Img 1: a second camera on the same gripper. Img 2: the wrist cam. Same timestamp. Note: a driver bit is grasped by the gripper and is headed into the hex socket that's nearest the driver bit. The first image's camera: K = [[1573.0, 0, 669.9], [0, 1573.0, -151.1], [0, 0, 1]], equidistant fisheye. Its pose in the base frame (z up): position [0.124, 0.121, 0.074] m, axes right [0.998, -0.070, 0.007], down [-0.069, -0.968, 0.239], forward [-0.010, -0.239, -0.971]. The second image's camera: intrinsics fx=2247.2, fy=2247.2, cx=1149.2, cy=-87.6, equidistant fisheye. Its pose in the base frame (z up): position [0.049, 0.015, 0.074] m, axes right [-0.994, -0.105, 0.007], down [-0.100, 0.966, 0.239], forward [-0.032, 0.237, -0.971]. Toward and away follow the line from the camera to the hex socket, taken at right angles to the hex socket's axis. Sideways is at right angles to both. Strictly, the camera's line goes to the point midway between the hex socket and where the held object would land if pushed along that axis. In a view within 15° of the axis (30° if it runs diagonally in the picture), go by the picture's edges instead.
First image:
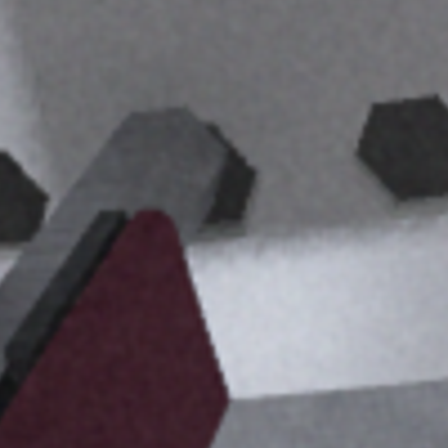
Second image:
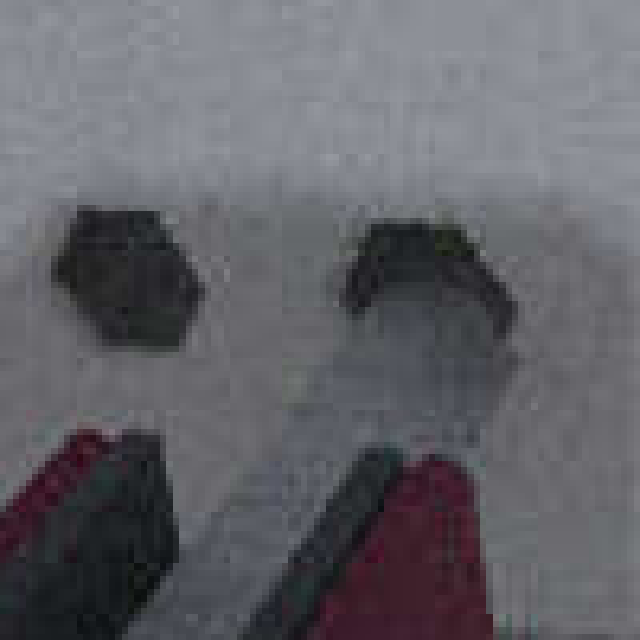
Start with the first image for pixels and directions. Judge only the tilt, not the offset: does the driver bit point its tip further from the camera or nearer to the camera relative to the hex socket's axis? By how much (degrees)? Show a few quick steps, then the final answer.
If it were straight, the driver bit would be seen about 31° from end-on
It's seen about 31° from end-on
Its tail end leans 31 - 31 = 0°
Answer: 0°
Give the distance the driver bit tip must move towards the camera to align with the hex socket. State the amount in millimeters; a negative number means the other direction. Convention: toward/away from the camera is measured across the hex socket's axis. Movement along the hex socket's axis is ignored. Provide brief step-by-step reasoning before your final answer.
The first image: tip at (172, 155), hex socket at (193, 184)
The second image: tip at (439, 352), hex socket at (419, 306)
Let g be the gap along the axis, d the offset away from the first image's camera, and s the offset to the right in the first image
s ≈ -2.6 mm
In the first image it looks -1.1 mm out along the axis: 0.51 g + 0.86 d + 0.02 s = -1.1
In the second image it looks 1.4 mm out along the axis: 0.5 g - 0.86 d - 0.1 s = 1.4
Solving: g = 0.1 mm, d = -1.3 mm
Answer: -1.3
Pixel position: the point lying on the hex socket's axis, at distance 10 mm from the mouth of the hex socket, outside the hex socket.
(158, 241)
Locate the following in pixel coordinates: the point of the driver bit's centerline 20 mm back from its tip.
(93, 275)
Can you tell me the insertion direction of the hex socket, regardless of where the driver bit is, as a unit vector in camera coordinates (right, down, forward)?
[-0.01, -0.24, 0.97]
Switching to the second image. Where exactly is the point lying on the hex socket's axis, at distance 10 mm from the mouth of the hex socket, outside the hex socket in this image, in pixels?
(364, 383)
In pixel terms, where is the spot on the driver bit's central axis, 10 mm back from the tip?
(386, 432)
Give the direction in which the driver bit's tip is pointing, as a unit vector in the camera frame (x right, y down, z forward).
[-0.01, -0.24, 0.97]
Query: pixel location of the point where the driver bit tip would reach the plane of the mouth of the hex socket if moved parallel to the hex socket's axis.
(440, 351)
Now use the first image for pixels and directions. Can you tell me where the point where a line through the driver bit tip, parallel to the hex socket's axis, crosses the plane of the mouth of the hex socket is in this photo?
(173, 154)
